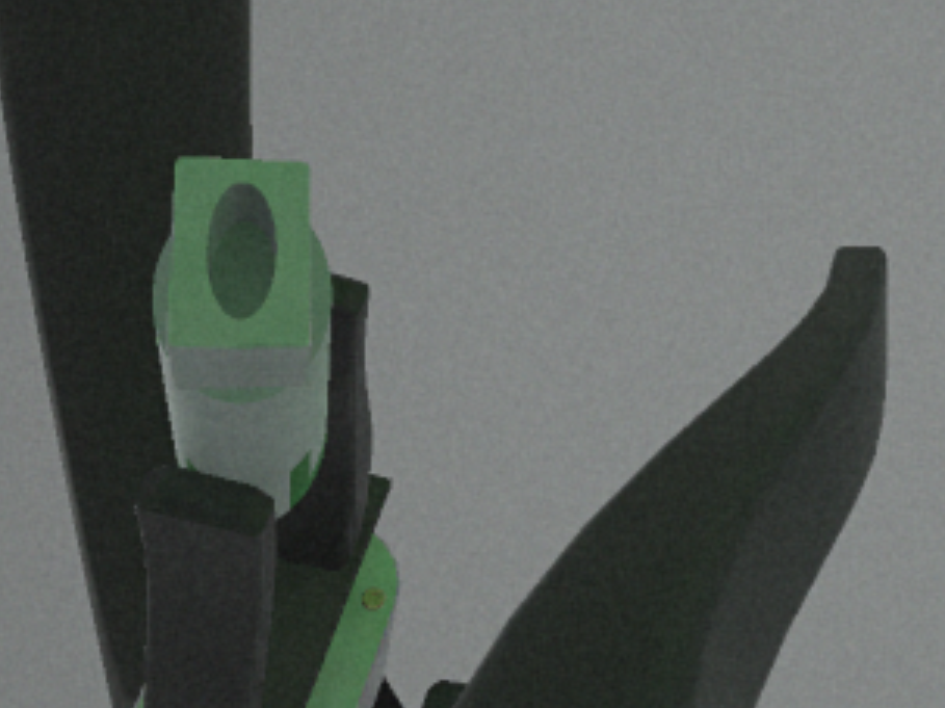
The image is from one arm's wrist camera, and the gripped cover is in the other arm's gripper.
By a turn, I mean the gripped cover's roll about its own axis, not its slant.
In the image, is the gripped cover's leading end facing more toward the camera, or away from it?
toward
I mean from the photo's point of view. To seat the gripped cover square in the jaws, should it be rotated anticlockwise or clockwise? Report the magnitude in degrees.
20.5 degrees clockwise
